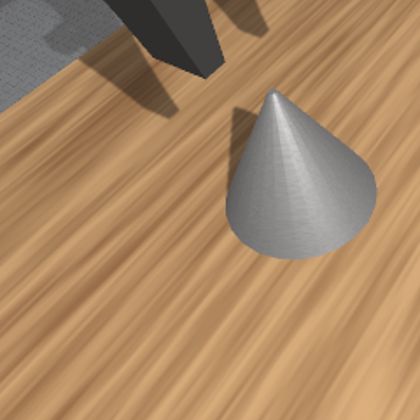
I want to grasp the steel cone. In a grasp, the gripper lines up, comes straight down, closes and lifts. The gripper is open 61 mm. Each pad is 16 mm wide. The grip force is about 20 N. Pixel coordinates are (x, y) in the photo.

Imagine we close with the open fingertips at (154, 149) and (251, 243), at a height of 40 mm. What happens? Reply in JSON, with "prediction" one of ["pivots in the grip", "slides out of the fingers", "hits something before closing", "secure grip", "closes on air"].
{"prediction": "closes on air"}
